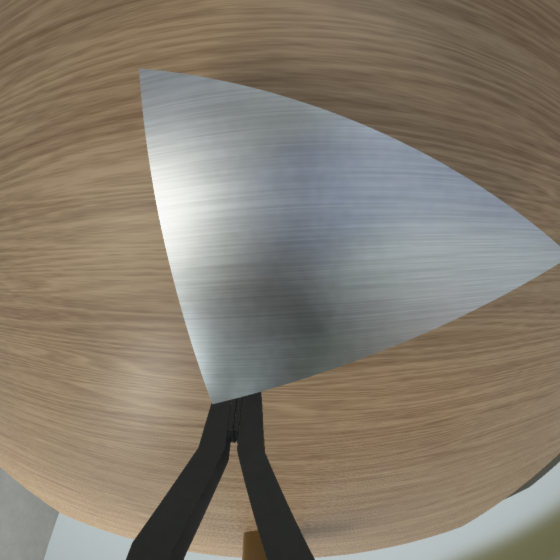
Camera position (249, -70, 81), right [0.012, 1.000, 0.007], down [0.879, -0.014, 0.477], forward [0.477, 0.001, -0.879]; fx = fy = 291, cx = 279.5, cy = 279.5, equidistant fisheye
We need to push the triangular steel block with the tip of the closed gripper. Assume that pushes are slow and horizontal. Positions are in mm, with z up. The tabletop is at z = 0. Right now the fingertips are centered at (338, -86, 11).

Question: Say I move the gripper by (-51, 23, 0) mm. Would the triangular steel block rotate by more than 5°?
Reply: Yes

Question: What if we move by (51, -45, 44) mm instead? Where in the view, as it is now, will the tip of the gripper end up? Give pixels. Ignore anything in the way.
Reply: (149, 522)

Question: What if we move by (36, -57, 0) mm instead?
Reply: (138, 431)

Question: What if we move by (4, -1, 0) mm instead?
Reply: (237, 402)
